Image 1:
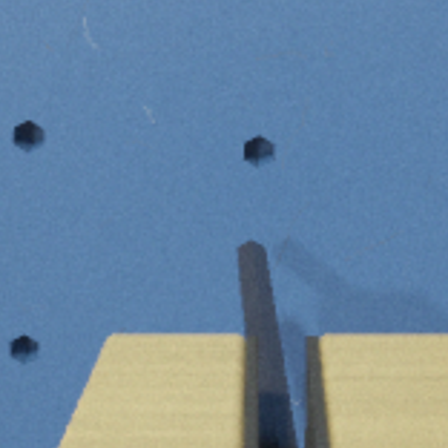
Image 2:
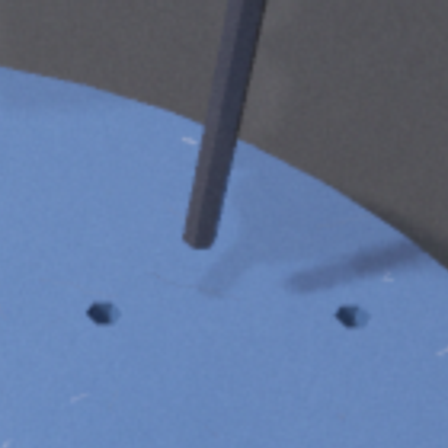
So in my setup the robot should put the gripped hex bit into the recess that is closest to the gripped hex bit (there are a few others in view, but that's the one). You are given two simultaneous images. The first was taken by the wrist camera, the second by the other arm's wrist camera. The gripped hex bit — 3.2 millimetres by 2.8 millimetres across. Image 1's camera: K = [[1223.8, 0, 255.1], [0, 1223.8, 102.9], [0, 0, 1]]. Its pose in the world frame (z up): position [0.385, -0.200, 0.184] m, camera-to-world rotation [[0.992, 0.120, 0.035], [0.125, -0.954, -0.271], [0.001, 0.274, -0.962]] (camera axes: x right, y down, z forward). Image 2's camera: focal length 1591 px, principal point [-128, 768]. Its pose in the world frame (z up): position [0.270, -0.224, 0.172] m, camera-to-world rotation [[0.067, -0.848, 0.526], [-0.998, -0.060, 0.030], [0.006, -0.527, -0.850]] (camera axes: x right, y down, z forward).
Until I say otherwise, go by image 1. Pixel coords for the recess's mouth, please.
[259, 151]
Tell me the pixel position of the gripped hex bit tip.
[251, 254]
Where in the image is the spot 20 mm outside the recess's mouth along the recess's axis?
[259, 223]
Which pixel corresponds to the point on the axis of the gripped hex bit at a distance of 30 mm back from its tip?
[272, 413]
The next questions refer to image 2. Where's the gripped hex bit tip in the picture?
[198, 240]
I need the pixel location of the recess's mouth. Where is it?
[104, 313]
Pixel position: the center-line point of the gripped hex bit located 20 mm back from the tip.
[240, 34]
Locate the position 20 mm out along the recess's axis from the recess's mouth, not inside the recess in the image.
[134, 134]
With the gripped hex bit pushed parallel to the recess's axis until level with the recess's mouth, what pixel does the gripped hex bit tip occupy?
[181, 316]
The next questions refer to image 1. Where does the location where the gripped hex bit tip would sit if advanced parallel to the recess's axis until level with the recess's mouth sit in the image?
[251, 220]
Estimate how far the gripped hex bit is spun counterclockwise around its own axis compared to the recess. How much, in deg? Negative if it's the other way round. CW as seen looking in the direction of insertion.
4
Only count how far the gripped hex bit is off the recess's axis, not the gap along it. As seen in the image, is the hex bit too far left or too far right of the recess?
Too far left
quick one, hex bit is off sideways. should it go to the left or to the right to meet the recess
to the right
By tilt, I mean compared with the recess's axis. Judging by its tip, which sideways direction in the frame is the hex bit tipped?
Left
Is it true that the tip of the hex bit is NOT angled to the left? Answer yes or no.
no
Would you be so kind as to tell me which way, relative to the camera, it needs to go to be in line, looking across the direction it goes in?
Toward the camera
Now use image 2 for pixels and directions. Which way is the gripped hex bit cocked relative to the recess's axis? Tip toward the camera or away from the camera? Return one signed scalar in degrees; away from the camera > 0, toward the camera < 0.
-3
